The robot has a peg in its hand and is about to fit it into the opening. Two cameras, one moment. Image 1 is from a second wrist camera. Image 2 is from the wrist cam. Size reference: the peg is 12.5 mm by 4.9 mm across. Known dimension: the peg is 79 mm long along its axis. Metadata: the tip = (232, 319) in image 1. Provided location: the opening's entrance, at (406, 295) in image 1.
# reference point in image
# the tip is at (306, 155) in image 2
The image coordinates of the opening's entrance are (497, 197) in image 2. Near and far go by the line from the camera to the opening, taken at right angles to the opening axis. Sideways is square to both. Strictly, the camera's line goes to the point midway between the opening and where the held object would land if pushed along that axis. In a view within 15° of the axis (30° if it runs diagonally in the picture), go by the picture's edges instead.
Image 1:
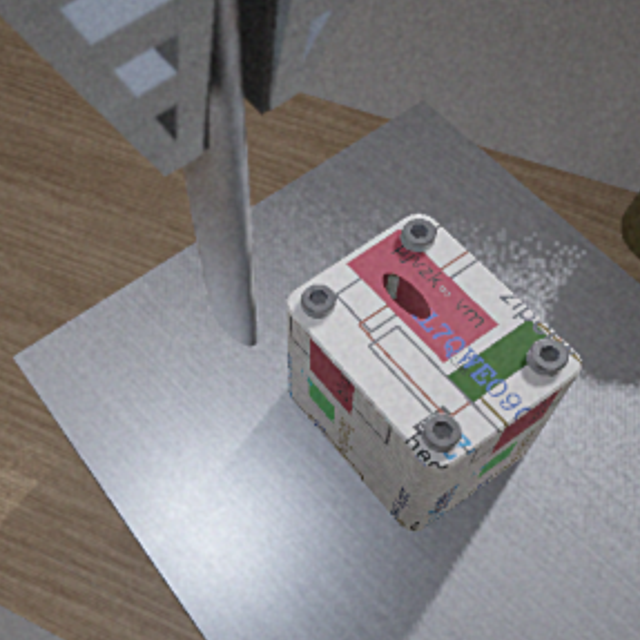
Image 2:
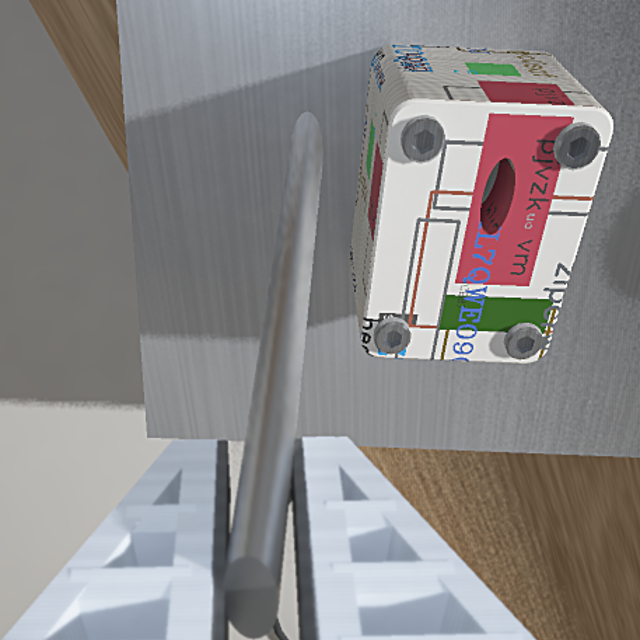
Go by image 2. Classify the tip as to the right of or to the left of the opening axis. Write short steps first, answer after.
Tip at (306, 155), opening at (497, 197)
Gap along the axis ≈ 11.9 mm
Pushed straight in, it lands at (305, 129)
Its miss has a component of 164.0 px to the left
Scale that way ≈ 6.47 px/mm
Offset = 164.0 / 6.47 = 25.3 mm
=> Left
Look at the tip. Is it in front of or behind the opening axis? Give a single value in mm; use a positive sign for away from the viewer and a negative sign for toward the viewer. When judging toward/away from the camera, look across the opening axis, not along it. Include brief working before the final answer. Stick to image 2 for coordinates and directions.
Image 2: tip at (306, 155), opening at (497, 197)
Image 1: tip at (232, 319), opening at (406, 295)
Let g be the gap along the axis, d the offset away from image 2's camera, and s the offset to the right in image 2
s ≈ -25.4 mm
In image 2 it looks -19.7 mm out along the axis: 0.42 g + 0.89 d + 0.18 s = -19.7
In image 1 it looks -8.6 mm out along the axis: 0.57 g - 0.21 d + 0.79 s = -8.6
Solving: g = 11.8 mm, d = -22.6 mm
=> -22.6
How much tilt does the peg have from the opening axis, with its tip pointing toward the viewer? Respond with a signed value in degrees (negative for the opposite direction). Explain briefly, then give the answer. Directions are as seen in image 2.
Tip at (306, 155)
50 mm back along its center line: (278, 379)
If it were straight, that would be at (316, 322)
The difference has a component of 43.6 px away from the viewer
At about 8.53 px/mm, that's 43.6 / 8.53 = 5.1 mm
Its tail end leans asin(5.1 / 50) = 6° that way, so its tip points toward the viewer
=> 6
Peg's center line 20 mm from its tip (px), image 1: (225, 265)
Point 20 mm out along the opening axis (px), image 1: (420, 226)
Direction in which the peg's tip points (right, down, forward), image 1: [0.07, 0.24, 0.97]
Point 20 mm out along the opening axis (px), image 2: (523, 248)
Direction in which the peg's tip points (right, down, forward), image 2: [0.09, -0.76, 0.64]
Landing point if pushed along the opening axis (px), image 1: (237, 354)
